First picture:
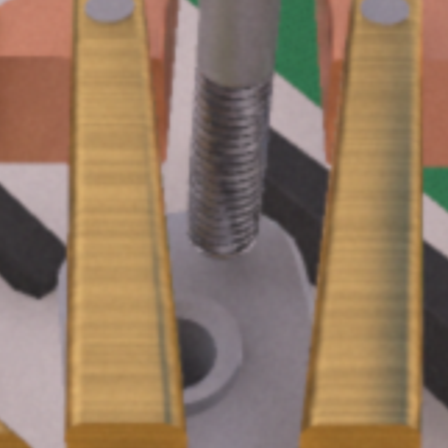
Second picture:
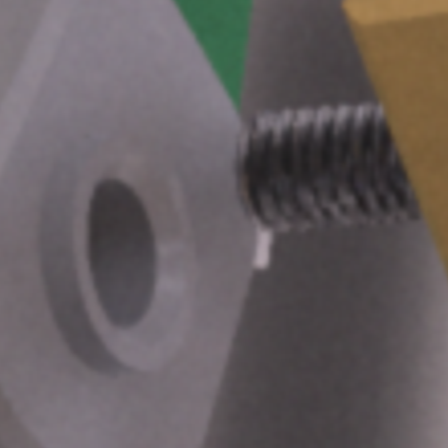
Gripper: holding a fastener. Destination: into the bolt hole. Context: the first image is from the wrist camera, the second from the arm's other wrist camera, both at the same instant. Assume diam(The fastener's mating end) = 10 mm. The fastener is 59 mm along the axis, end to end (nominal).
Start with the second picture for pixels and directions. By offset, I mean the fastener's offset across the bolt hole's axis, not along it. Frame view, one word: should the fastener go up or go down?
down
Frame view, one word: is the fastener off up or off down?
up
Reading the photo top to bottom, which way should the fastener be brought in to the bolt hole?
Toward the bottom
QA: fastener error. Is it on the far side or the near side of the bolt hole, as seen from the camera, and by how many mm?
Far side, 17.0 mm
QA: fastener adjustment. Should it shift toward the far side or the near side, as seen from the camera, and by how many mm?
Near side, 17.0 mm
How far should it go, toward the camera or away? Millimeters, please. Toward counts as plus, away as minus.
+17.0 mm
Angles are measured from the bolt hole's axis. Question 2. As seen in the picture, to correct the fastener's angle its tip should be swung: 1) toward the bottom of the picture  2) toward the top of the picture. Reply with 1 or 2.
1
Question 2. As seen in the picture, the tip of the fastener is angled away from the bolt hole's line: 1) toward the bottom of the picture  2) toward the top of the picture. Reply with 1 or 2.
2
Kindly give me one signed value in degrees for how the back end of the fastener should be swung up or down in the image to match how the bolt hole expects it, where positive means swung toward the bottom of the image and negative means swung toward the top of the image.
-3°
